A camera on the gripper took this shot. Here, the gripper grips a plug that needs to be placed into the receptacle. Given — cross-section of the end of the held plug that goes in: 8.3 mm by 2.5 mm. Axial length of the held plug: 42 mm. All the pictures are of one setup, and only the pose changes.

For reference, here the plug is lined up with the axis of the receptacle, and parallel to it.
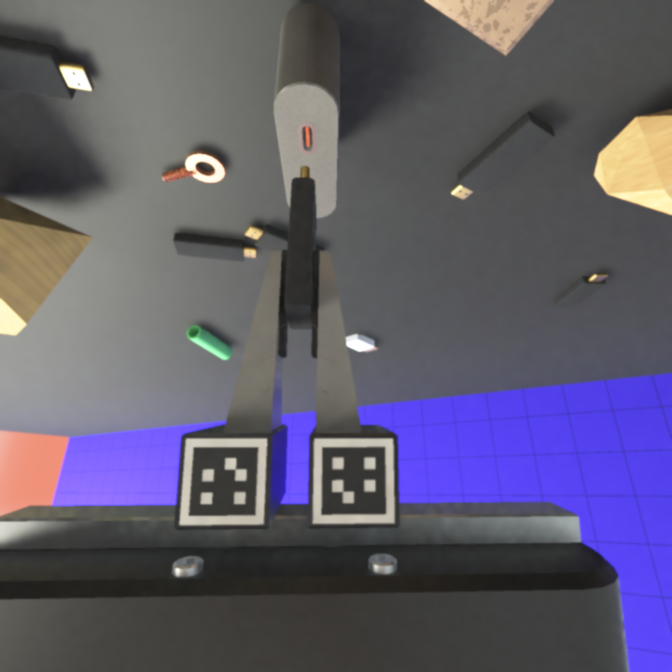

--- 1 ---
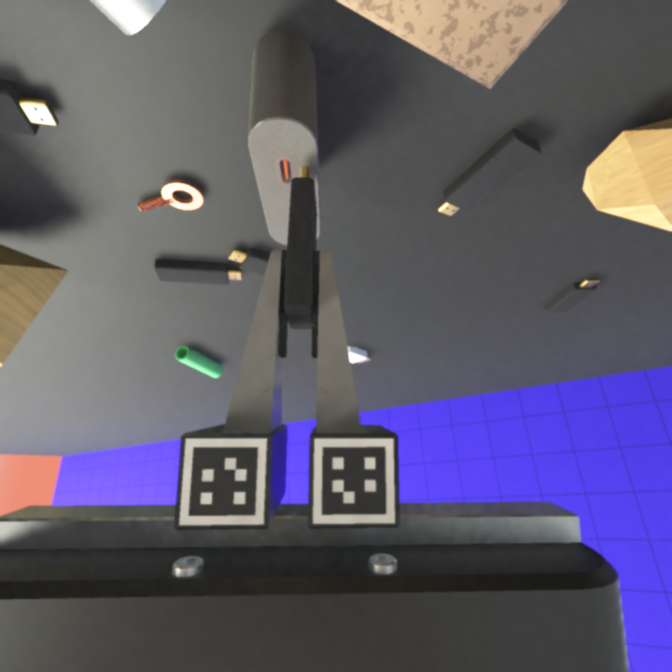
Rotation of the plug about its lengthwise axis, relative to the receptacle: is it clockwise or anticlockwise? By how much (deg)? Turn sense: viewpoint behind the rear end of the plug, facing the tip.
Anticlockwise, 1°
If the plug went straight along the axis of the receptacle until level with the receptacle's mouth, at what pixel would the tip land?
(305, 172)
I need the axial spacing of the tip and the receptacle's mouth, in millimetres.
1 mm

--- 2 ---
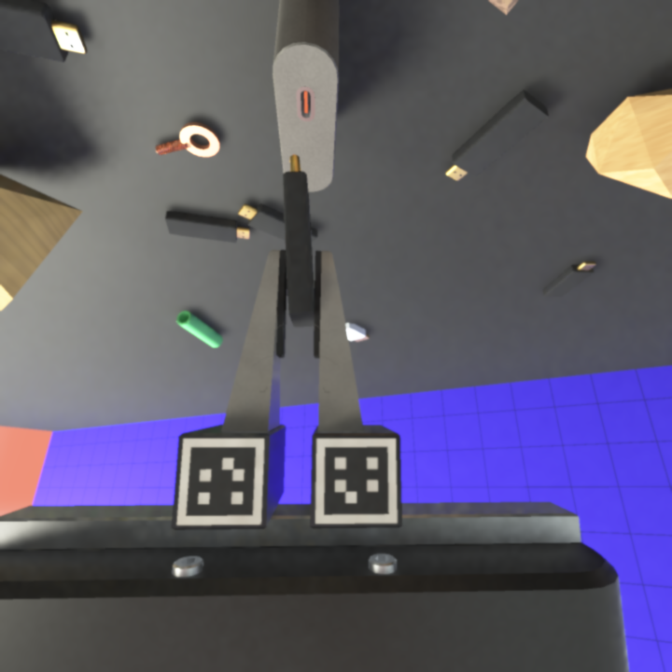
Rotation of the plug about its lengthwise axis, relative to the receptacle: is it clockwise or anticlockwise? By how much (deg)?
Anticlockwise, 2°
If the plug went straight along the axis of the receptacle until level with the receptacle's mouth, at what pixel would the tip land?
(299, 103)
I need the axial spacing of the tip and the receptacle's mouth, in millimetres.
23 mm

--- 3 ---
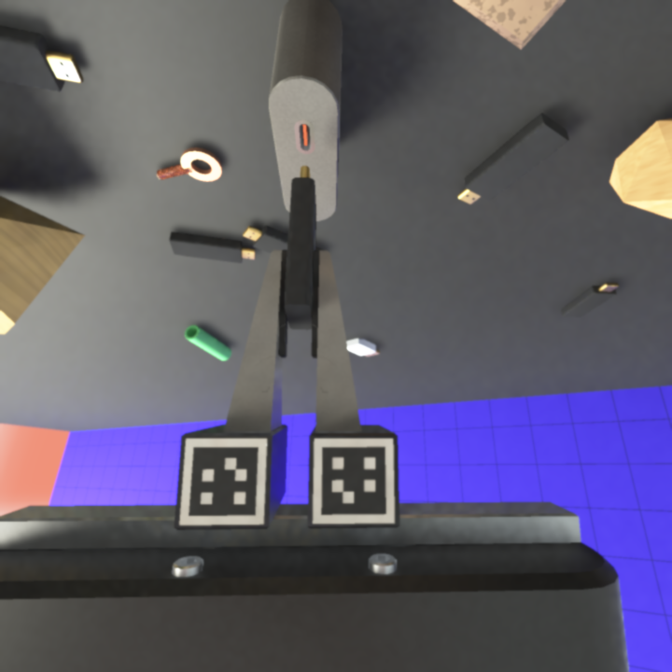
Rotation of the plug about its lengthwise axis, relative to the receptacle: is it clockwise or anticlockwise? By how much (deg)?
0°
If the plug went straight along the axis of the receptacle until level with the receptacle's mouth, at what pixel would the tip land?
(307, 153)
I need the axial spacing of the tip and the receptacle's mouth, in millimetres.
8 mm

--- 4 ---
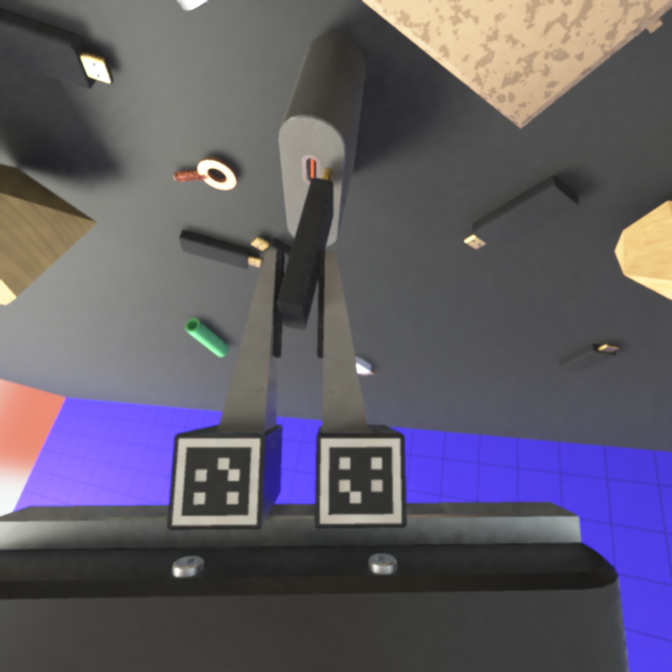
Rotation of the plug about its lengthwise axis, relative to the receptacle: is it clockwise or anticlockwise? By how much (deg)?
Anticlockwise, 2°
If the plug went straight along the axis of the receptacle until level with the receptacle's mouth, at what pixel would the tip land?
(329, 175)
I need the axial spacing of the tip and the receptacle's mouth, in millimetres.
1 mm

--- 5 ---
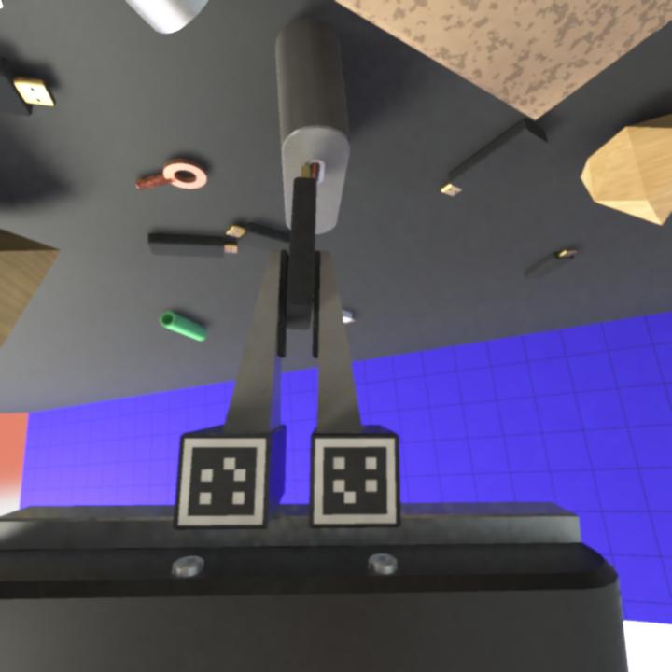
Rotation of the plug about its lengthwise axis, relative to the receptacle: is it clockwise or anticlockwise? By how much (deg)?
Clockwise, 1°
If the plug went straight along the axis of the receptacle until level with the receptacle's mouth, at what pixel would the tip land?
(305, 174)
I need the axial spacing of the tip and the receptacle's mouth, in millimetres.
1 mm

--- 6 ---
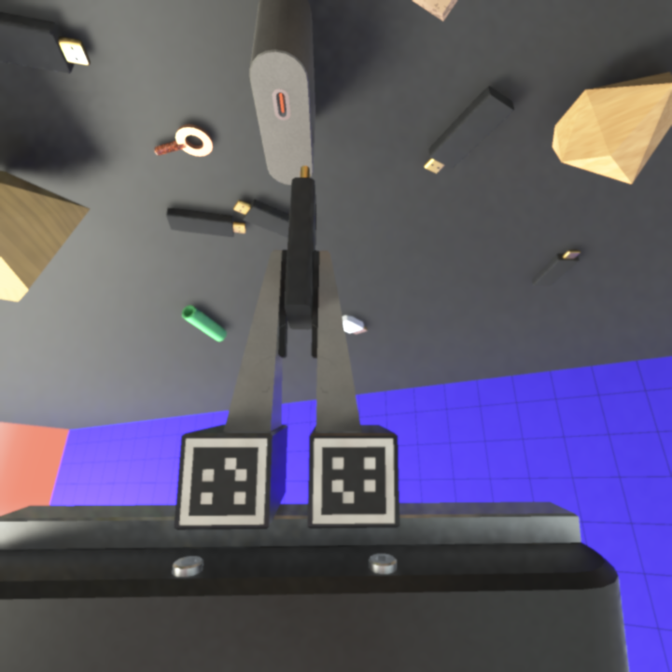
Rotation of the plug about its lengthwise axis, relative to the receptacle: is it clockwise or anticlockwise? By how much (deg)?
0°
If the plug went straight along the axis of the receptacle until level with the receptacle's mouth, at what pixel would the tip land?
(309, 89)
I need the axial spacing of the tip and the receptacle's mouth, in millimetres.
35 mm

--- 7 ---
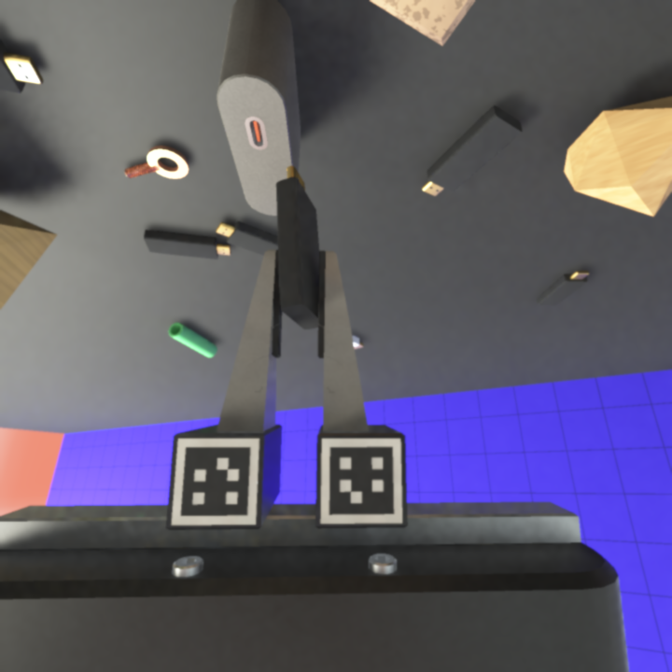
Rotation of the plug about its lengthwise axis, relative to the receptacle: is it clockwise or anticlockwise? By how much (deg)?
Anticlockwise, 20°
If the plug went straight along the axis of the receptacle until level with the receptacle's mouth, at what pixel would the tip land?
(297, 141)
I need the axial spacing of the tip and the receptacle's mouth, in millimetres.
12 mm
